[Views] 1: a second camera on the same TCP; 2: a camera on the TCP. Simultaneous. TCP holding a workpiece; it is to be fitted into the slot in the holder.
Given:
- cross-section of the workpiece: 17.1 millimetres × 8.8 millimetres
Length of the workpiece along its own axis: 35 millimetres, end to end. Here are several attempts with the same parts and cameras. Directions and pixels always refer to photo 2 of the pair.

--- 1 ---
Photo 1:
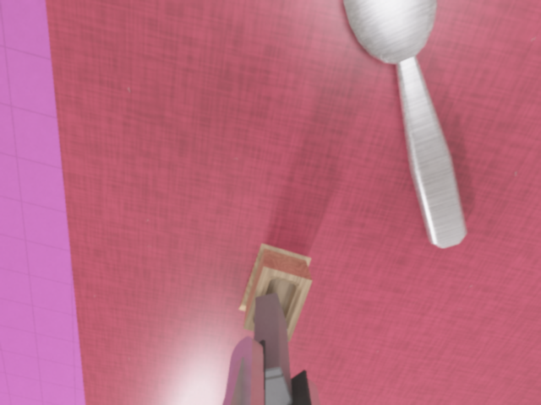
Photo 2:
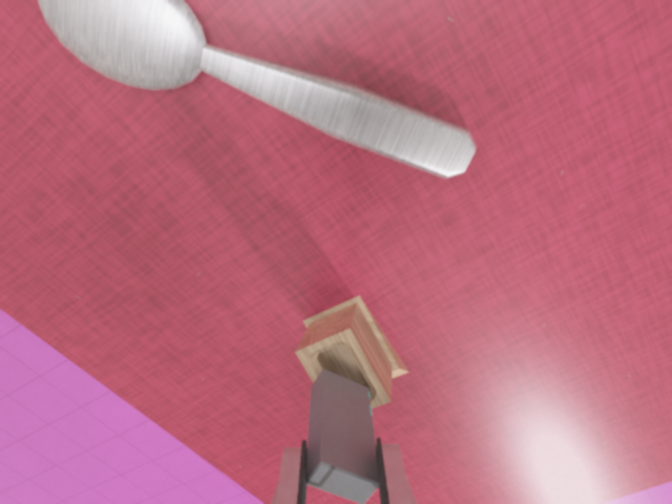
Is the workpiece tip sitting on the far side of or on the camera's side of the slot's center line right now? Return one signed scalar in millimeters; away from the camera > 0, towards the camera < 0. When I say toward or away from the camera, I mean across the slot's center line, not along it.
3

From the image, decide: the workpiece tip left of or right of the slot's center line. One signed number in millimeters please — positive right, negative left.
0

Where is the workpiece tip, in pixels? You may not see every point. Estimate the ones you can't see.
(340, 387)

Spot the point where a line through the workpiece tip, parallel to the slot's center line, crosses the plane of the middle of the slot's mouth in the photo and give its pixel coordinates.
(340, 383)

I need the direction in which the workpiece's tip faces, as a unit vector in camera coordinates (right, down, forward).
[-0.02, -0.43, 0.90]

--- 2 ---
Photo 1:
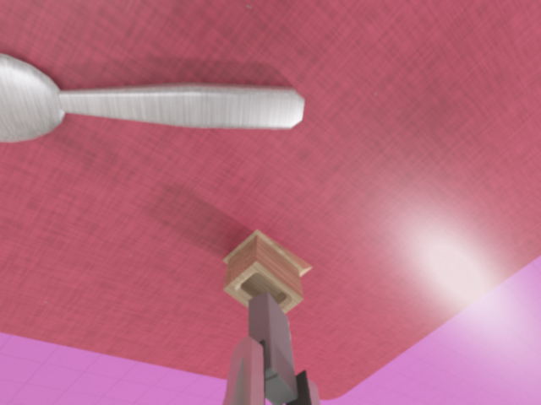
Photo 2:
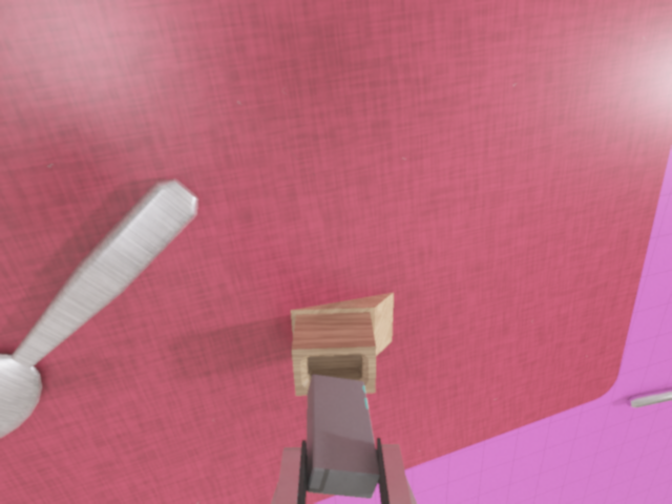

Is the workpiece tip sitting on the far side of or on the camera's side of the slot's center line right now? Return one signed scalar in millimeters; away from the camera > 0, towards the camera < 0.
-3

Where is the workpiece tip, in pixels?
(335, 387)

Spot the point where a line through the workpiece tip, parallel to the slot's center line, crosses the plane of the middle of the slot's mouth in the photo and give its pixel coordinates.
(334, 365)

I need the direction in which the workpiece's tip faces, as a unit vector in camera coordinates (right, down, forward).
[-0.07, -0.42, 0.90]
